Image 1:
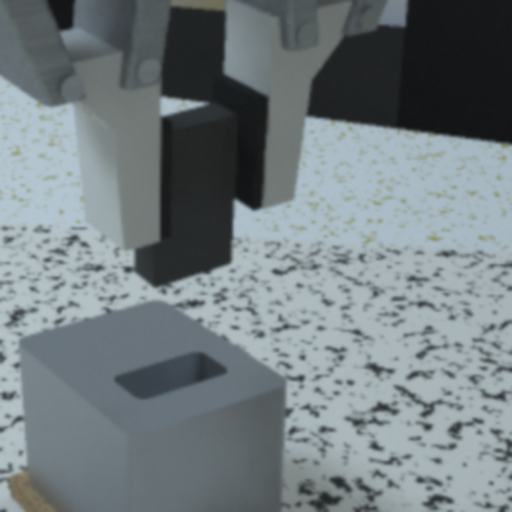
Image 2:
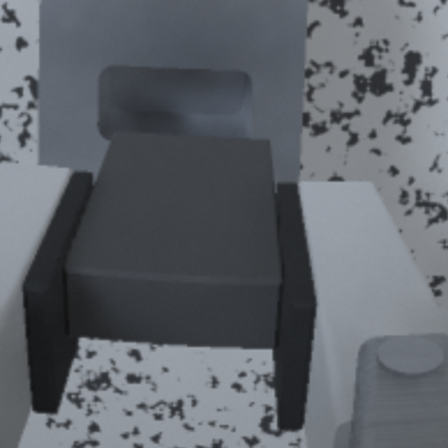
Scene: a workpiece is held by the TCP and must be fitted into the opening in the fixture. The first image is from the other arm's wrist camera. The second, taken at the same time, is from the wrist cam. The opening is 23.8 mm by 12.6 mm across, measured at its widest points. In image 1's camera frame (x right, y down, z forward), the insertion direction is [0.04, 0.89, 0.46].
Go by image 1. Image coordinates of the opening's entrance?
[171, 374]
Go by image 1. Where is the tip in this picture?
[183, 269]
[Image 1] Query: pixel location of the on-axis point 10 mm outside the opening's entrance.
[170, 333]
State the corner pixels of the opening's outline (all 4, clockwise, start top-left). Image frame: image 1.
[109, 377], [199, 349], [232, 371], [140, 401]
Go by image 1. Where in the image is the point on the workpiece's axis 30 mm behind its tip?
[185, 135]
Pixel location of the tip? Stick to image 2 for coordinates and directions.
[190, 163]
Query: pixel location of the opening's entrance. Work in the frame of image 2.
[174, 107]
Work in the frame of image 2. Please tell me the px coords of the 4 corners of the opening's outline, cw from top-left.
[98, 64], [253, 70], [250, 147], [97, 141]
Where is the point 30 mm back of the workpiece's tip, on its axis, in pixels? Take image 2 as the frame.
[174, 293]
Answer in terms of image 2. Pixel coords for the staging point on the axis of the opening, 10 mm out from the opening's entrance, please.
[173, 125]
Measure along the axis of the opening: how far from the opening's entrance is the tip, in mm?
24.8 mm
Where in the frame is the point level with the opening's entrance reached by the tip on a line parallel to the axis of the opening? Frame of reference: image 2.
[191, 112]
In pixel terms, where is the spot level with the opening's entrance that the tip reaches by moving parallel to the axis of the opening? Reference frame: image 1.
[183, 373]
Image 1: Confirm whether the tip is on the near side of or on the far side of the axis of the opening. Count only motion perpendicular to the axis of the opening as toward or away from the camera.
Far side
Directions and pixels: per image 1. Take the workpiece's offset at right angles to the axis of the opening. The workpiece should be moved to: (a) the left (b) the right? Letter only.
a
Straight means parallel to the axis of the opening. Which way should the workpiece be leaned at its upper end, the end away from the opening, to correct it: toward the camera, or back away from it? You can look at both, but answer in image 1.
Back away from it
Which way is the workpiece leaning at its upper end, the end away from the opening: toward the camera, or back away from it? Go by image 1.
Toward the camera
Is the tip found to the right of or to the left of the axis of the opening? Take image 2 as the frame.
Right
